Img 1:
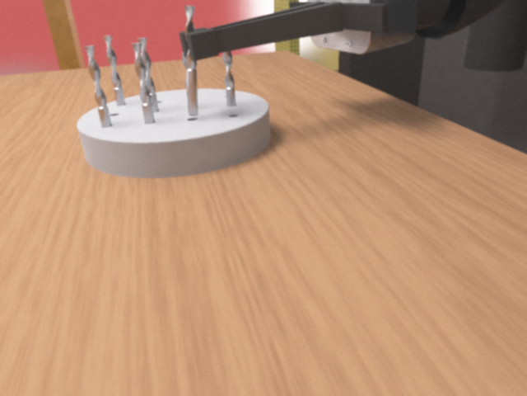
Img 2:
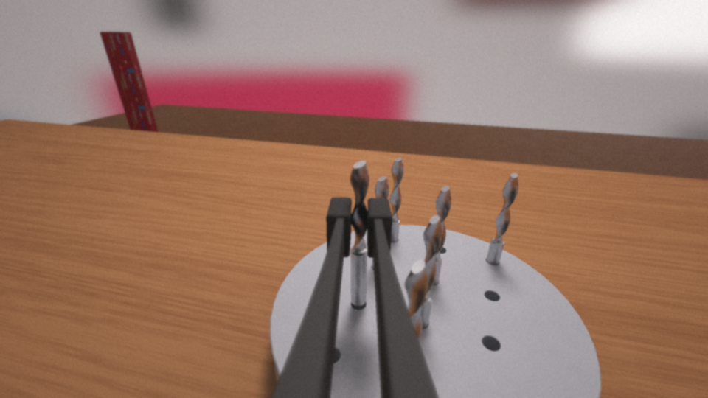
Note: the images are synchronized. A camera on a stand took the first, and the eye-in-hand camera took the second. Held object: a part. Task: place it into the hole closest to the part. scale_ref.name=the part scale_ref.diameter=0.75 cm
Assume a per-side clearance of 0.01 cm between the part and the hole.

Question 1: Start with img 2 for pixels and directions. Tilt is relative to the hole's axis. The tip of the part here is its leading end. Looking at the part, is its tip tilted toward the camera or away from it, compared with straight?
away
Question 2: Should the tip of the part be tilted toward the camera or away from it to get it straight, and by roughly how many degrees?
Toward the camera, 5°
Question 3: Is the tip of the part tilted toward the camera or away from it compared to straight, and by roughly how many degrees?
Away from the camera, 5°
